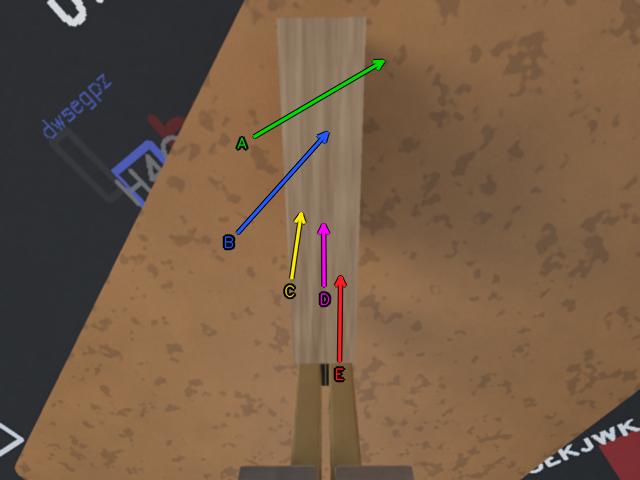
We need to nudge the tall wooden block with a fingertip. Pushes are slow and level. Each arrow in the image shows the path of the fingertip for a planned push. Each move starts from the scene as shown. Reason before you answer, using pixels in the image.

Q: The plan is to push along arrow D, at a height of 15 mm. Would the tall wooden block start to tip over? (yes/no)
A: Center of mass: [322, 162]
Path: [324, 285] to [323, 225]
The push is 15 mm up, and the edge of the base is 34 mm past the center of mass.
Tipping takes table friction over about 2.3, and most tables have less.
Answer: no

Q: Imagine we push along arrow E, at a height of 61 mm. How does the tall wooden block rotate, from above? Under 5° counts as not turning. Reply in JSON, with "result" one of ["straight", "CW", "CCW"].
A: Center of mass: [322, 162]
Path: [339, 360] to [340, 277]
Looking along the push, its line passes 4 mm right of the center of mass.
That leaves almost no lever to turn it.
Answer: {"result": "straight"}
